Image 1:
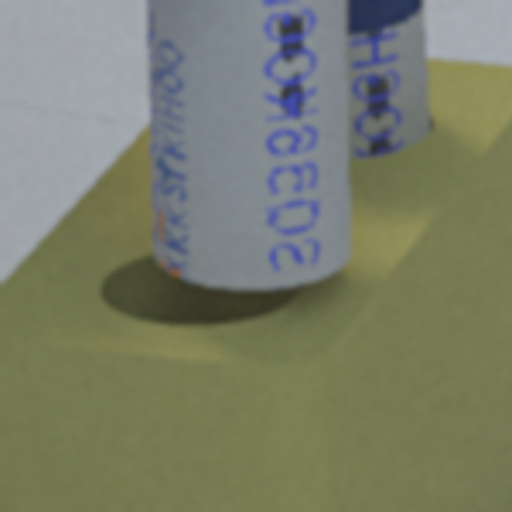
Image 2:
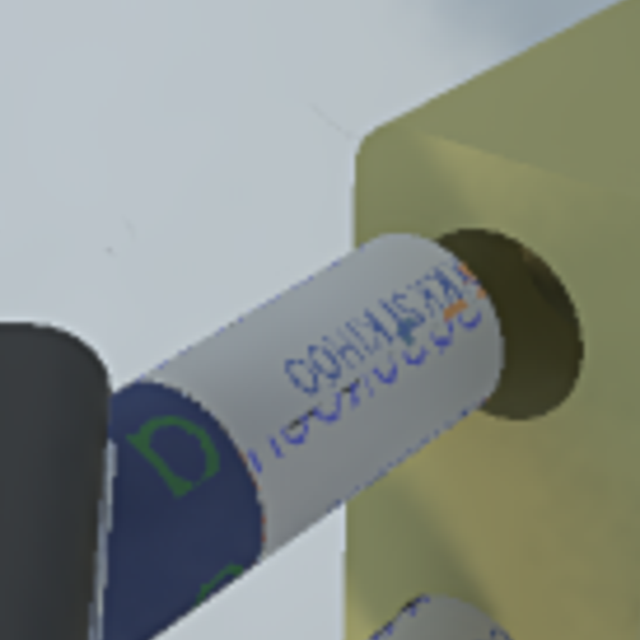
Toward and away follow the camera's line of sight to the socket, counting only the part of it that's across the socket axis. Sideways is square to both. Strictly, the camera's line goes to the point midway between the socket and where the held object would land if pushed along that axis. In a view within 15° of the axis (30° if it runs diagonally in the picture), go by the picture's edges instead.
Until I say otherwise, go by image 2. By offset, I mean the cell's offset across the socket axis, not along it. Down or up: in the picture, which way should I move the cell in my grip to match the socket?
down
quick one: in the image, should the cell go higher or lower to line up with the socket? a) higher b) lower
b
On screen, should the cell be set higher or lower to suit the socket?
lower
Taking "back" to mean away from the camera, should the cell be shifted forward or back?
forward
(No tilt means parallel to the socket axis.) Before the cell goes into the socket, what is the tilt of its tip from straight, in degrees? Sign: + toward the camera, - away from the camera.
+2°
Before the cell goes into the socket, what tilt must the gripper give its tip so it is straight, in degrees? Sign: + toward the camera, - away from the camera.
-2°
